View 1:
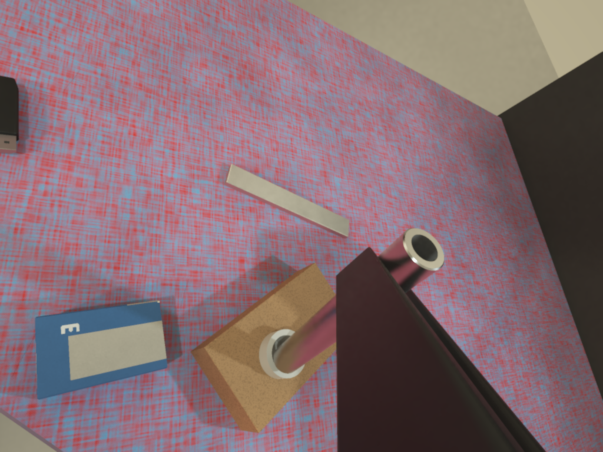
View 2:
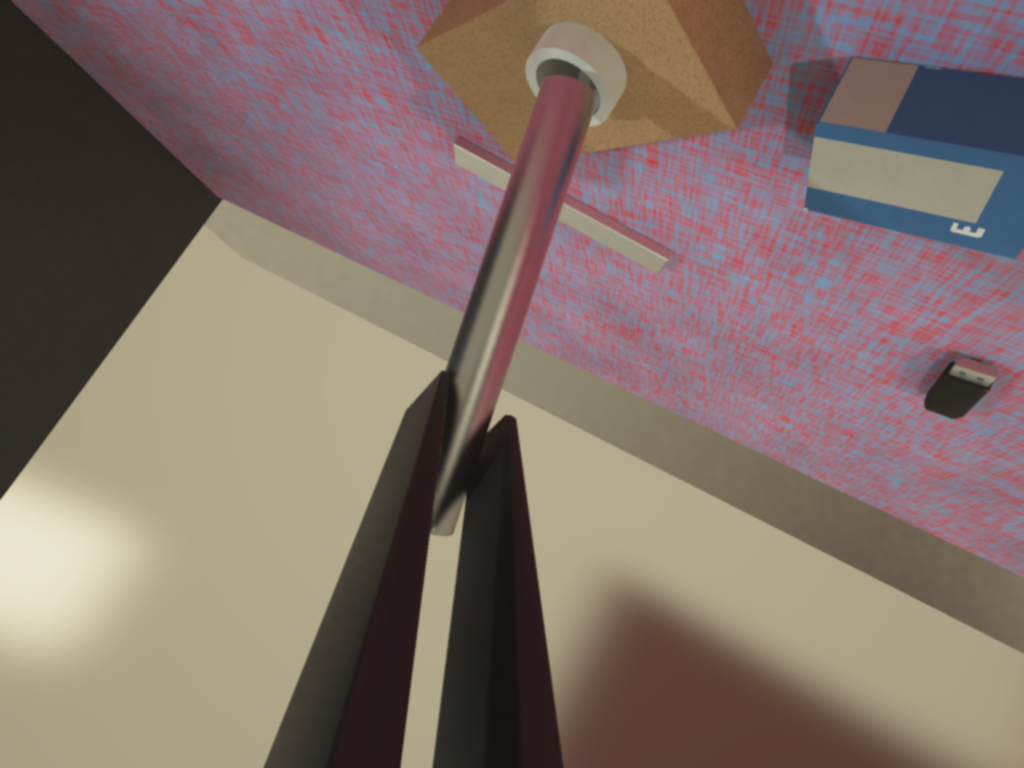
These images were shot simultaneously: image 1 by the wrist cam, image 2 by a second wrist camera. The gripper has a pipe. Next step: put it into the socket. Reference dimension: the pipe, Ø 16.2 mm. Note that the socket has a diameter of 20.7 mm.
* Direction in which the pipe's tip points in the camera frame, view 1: [-0.39, 0.55, 0.73]
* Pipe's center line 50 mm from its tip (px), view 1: (324, 328)

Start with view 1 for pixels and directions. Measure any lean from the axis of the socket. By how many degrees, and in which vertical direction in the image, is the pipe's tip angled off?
12.6° down

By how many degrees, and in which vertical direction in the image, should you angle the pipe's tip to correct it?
12.6° up
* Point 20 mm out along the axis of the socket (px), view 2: (533, 144)

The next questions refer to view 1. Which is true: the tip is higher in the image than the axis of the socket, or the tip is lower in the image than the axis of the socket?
Lower

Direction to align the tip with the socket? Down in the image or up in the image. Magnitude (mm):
Up, 3 mm
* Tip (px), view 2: (569, 93)
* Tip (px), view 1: (286, 358)
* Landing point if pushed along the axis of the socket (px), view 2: (575, 83)
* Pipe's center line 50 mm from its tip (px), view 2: (512, 263)
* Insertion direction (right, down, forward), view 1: [-0.56, 0.35, 0.75]

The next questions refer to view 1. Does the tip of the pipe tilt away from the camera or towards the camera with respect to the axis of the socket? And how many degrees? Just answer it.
Away, 7.8 degrees

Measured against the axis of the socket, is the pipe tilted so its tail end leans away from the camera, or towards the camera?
Towards
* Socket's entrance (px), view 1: (287, 353)

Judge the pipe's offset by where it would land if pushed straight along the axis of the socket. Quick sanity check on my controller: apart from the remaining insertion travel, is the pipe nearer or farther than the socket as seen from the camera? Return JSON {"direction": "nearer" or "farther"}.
{"direction": "nearer"}

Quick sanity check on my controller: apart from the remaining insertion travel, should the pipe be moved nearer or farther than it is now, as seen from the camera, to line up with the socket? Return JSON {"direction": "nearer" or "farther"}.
{"direction": "farther"}
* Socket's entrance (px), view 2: (567, 89)
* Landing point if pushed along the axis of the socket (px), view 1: (283, 359)

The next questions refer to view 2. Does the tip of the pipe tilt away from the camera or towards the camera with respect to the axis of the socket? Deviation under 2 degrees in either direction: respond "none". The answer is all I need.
Towards

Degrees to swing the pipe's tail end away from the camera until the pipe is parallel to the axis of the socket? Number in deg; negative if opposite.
-6.5
